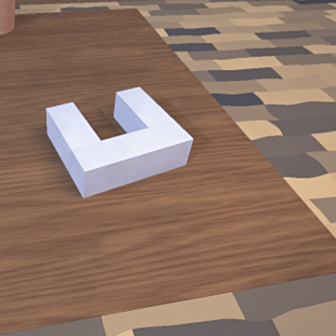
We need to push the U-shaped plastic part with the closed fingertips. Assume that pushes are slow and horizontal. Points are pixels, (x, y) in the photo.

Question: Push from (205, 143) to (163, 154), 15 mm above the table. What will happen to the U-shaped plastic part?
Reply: It slides, and turns clockwise by about 15° (seen from above).
